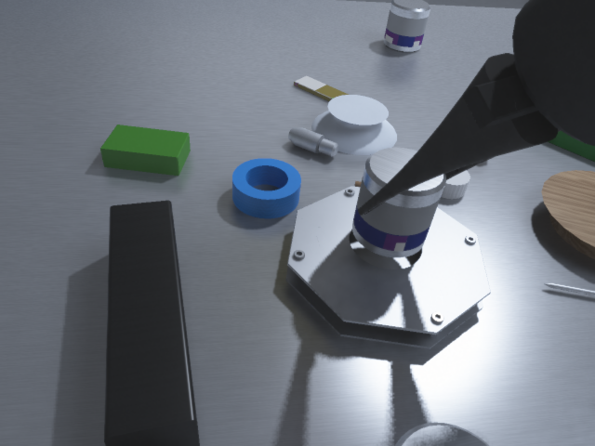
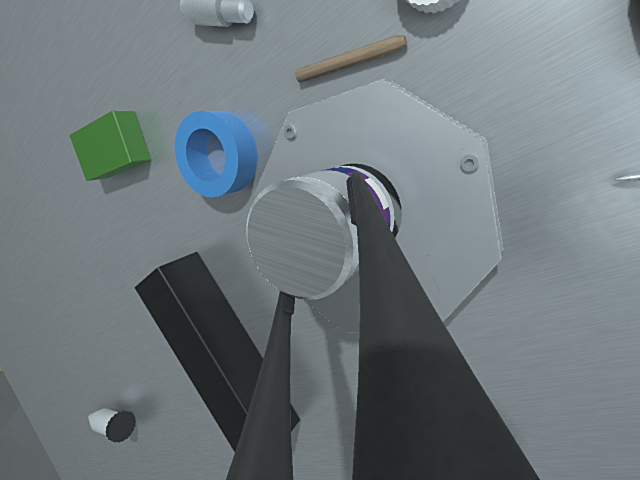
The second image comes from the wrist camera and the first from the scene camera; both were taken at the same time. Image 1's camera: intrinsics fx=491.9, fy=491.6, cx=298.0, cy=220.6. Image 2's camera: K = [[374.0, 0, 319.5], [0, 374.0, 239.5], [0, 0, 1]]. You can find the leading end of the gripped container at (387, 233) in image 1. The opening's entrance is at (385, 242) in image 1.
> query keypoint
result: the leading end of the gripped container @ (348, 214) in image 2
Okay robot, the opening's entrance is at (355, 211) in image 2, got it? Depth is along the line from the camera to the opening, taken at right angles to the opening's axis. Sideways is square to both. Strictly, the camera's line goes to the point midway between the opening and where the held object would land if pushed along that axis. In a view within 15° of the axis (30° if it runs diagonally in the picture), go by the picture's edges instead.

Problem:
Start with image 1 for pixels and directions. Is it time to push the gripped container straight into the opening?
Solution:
Yes. It's lined up and straight, so guide it straight in.
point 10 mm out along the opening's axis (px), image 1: (389, 229)
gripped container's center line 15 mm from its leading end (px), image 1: (393, 214)
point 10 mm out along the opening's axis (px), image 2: (346, 216)
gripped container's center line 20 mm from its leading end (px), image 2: (328, 224)
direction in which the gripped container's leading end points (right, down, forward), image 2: [0.47, -0.27, 0.84]
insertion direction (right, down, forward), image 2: [0.47, -0.27, 0.84]
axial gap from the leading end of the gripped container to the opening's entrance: 6.5 mm
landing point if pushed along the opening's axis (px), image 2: (354, 211)
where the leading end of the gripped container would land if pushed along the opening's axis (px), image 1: (385, 241)
